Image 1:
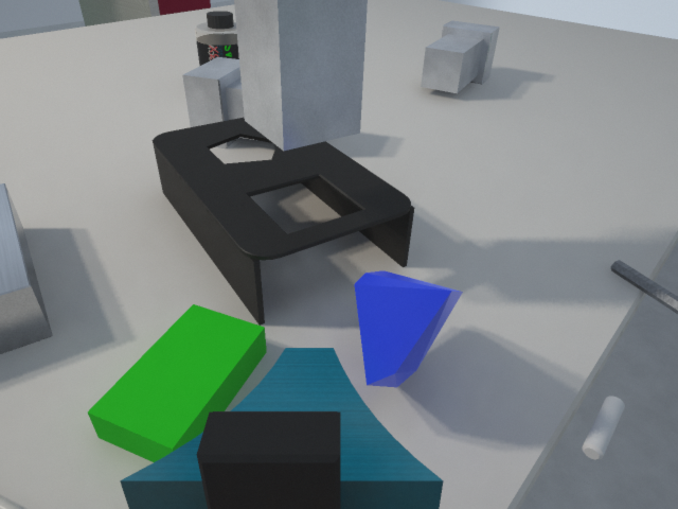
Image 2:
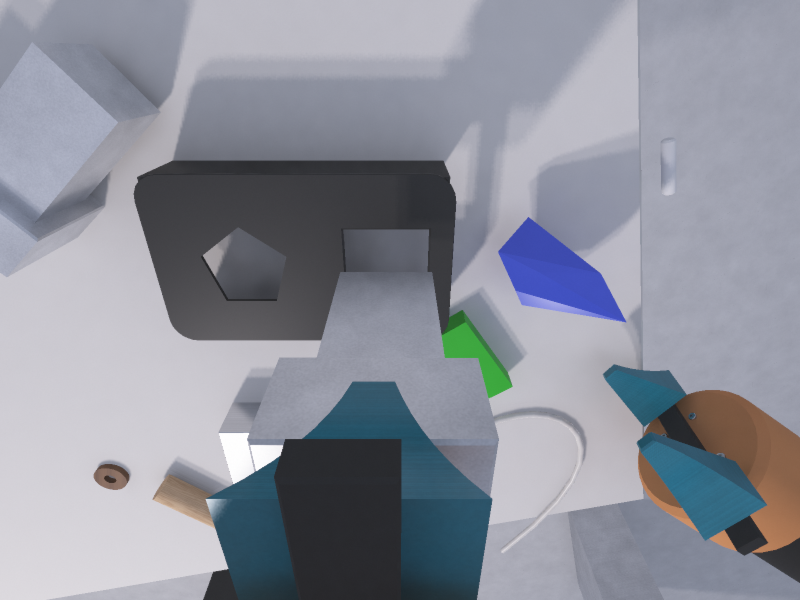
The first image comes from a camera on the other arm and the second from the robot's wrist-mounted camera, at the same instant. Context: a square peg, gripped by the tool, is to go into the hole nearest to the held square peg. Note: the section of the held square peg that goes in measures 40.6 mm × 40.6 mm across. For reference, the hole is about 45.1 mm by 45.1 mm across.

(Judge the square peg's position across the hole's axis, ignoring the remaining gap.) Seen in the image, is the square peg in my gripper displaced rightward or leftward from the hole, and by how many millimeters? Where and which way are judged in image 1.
Leftward, 1.1 mm
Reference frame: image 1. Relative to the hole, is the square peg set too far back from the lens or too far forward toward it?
Too far forward toward the lens, 1.9 mm.
